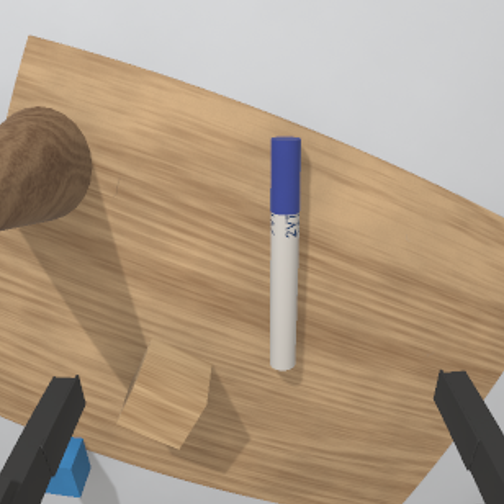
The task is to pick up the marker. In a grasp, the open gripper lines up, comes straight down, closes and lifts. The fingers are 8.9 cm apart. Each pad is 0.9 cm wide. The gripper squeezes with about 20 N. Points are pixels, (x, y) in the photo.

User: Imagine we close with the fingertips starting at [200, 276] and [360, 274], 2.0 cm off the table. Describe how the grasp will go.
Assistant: The fingers miss it, and close on air.
